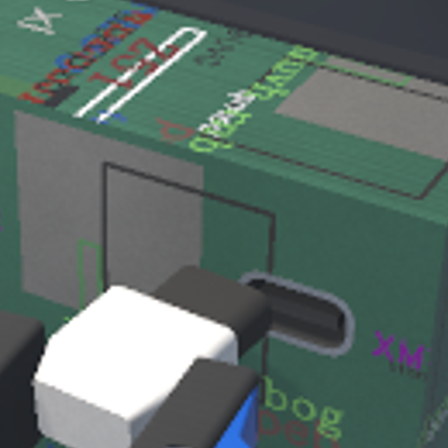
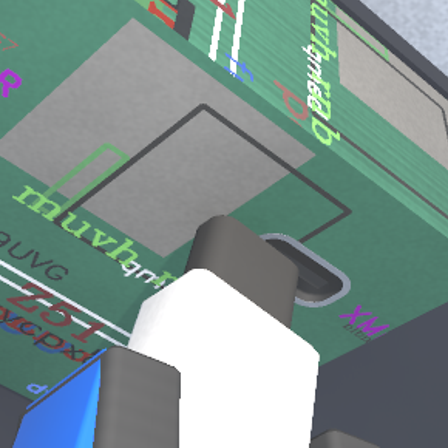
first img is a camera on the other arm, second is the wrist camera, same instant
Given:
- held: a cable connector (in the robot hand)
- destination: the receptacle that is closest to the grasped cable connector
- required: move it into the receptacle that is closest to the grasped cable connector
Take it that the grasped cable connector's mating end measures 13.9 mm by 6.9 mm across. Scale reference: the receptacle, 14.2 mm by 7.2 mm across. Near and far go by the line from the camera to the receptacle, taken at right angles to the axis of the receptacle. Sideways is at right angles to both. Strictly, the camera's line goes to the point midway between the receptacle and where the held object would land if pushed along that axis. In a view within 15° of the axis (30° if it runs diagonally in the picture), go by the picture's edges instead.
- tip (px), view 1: [226, 298]
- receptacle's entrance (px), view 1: [294, 313]
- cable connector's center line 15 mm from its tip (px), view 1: [155, 361]
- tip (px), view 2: [247, 251]
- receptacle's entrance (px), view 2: [293, 271]
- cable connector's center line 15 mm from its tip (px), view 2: [222, 362]
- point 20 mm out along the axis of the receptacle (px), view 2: [290, 429]
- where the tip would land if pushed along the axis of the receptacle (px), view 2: [248, 238]
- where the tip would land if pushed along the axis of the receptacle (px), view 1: [233, 290]

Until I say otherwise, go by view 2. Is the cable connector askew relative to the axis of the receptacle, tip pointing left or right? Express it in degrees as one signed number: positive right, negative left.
7

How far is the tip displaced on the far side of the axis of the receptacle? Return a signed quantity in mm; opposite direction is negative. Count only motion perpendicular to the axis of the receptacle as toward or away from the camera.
-6.1

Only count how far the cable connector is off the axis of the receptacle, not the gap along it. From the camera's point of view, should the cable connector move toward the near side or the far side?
Toward the far side.

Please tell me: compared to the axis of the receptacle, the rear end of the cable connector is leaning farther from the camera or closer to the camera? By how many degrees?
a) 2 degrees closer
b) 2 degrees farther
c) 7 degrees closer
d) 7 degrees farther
a

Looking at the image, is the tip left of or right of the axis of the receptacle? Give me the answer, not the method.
left

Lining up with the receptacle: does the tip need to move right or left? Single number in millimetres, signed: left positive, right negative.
-6.0

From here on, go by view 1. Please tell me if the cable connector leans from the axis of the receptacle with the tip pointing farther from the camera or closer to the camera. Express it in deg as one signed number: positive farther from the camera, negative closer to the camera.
-6
